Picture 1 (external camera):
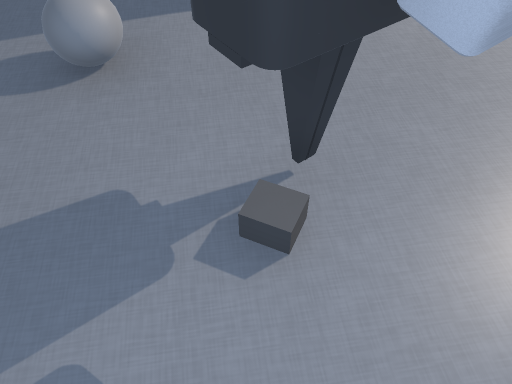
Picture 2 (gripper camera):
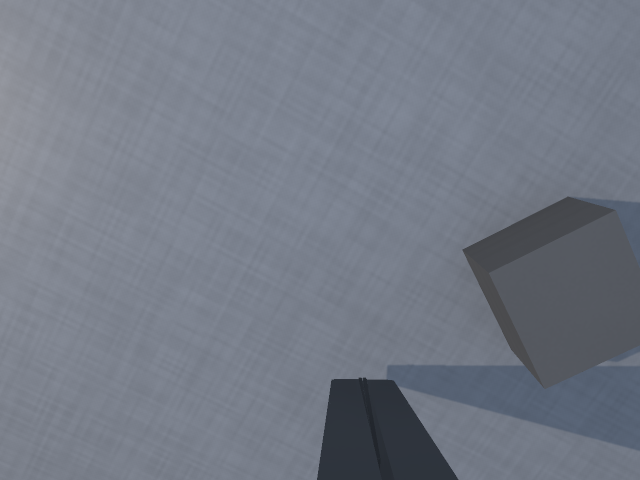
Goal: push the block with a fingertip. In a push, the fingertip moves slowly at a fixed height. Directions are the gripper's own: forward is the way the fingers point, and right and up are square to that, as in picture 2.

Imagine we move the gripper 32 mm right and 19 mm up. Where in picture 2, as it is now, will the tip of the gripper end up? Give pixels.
(514, 309)

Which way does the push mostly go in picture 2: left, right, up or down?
right

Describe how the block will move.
It slides along with almost no turn.
